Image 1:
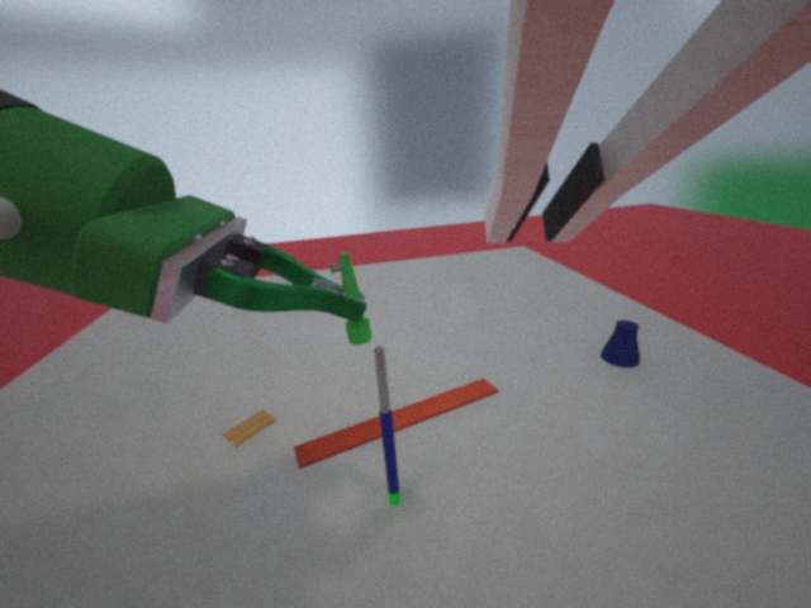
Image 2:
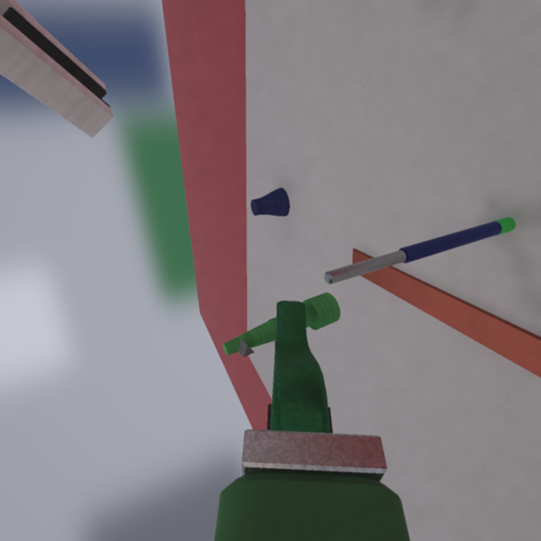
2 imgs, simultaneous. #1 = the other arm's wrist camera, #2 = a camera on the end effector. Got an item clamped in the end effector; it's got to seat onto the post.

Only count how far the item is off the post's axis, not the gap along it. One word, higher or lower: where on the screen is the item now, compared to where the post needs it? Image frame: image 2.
lower
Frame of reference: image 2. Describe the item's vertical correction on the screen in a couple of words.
Move it up
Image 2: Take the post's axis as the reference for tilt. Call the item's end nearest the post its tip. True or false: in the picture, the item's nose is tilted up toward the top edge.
True
